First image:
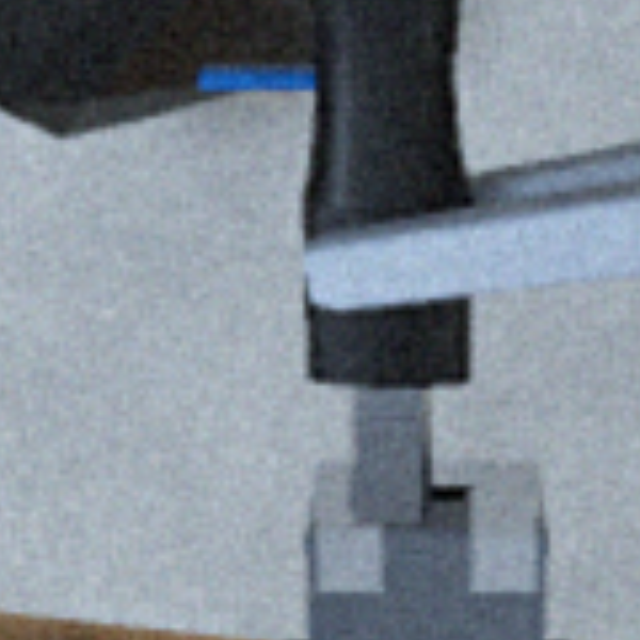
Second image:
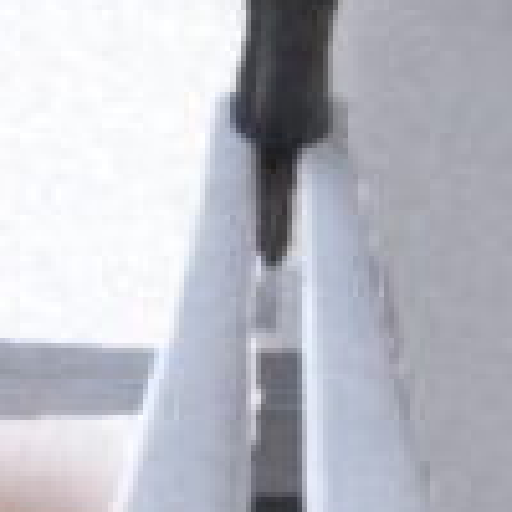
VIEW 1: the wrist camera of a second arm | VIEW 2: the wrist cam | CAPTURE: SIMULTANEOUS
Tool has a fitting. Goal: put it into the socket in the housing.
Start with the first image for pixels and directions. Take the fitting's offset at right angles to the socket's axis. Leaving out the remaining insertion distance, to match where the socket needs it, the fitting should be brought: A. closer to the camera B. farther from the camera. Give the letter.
B

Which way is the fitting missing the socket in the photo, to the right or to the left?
It's missing it to the left.
